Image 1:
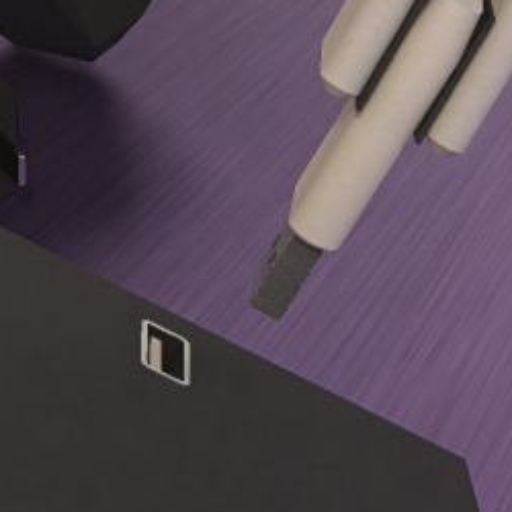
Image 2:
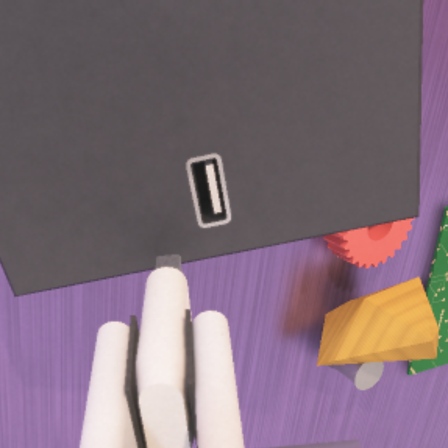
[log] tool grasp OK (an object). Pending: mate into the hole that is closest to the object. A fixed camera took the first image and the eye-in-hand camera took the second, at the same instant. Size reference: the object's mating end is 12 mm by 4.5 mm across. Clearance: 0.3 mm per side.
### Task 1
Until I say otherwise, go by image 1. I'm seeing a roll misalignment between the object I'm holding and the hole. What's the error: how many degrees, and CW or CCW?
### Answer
5° CW
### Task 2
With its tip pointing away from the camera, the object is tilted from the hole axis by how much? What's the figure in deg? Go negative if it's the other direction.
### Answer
6
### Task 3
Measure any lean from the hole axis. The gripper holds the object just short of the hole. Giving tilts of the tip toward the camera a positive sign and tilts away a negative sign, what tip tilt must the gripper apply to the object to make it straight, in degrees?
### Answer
+6°
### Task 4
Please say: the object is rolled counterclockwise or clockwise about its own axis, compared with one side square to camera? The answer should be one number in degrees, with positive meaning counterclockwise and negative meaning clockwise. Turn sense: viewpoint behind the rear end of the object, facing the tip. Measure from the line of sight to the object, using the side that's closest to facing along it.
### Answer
9
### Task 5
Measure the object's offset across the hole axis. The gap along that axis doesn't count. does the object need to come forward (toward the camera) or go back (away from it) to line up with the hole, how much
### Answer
forward, 15 mm
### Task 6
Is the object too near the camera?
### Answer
No
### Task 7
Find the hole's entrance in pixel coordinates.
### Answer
[165, 352]
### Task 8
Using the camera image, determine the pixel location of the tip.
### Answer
[268, 293]
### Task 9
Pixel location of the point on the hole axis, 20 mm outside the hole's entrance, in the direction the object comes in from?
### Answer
[245, 215]
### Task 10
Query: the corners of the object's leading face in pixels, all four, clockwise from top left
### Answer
[257, 265], [287, 282], [279, 322], [247, 305]
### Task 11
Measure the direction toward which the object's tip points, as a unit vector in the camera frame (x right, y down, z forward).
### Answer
[-0.48, 0.79, 0.39]
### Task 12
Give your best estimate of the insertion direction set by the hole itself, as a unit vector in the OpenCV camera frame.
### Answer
[-0.48, 0.83, 0.30]
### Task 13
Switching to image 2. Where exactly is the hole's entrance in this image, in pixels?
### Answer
[209, 192]
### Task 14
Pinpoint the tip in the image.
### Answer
[172, 283]
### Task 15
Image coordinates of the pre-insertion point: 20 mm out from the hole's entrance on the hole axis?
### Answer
[215, 238]
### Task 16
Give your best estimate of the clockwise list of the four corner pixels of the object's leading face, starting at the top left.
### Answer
[156, 256], [179, 253], [186, 309], [164, 312]
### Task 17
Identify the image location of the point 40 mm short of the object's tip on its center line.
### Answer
[166, 398]
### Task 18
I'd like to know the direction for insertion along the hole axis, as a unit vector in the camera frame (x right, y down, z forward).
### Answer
[-0.01, -0.62, 0.79]
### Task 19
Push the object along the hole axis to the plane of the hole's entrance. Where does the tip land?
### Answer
[171, 263]
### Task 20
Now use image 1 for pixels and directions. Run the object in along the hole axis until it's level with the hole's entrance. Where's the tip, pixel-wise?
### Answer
[237, 345]
